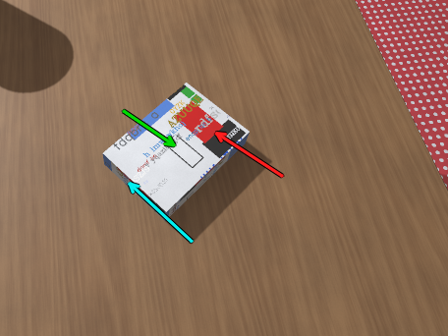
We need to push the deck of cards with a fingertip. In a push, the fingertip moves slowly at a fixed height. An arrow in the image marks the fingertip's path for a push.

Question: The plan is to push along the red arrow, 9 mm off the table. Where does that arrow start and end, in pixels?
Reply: From [282, 175] to [216, 133]

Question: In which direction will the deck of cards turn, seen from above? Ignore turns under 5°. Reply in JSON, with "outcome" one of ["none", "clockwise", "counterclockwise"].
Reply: {"outcome": "counterclockwise"}
